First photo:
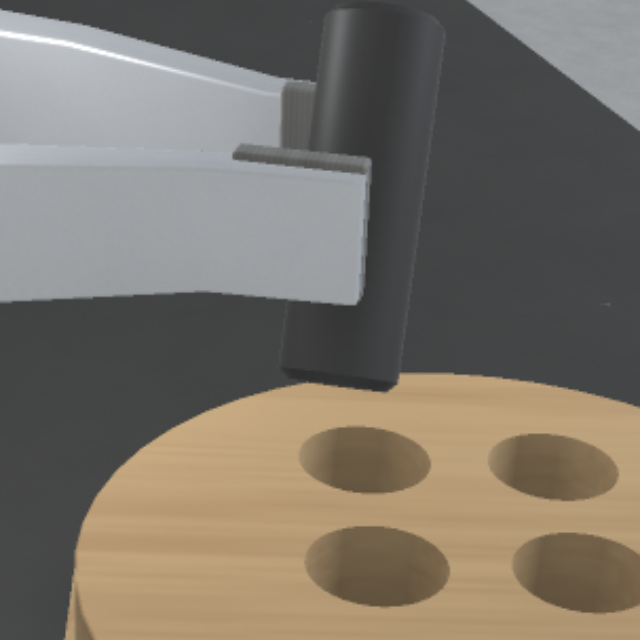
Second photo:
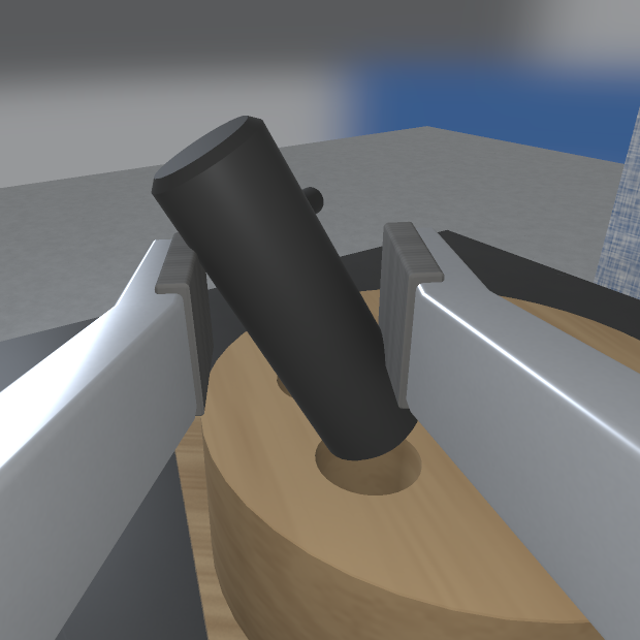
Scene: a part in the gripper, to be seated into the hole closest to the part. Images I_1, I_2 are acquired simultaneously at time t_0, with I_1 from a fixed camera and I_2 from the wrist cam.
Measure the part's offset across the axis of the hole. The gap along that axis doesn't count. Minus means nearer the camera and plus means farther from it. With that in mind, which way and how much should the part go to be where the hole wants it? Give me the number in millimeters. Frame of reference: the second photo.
+6.6 mm
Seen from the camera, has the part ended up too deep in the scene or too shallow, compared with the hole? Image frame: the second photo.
Too shallow
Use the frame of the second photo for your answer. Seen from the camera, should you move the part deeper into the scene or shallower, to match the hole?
Deeper
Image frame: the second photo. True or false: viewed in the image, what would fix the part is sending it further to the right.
False
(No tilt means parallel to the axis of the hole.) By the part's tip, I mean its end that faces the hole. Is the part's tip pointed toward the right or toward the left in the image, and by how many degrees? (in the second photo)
Toward the right, 28°
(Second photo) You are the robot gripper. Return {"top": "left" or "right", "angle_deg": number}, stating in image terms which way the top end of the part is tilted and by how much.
{"top": "left", "angle_deg": 28}
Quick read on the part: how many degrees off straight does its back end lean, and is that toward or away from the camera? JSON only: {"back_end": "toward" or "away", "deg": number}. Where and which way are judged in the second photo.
{"back_end": "toward", "deg": 8}
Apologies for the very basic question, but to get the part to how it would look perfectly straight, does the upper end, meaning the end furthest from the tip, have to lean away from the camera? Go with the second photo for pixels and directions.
Yes
